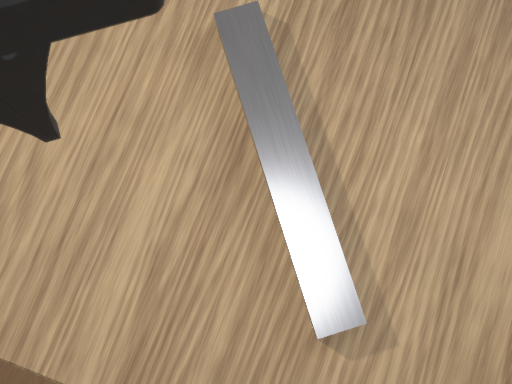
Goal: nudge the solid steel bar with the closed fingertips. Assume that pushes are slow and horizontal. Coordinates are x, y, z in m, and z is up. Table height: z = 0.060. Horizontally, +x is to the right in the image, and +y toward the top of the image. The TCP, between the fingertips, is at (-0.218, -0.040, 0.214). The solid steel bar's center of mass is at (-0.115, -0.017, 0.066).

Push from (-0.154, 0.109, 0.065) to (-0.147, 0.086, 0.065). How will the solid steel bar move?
It slides along with almost no turn.
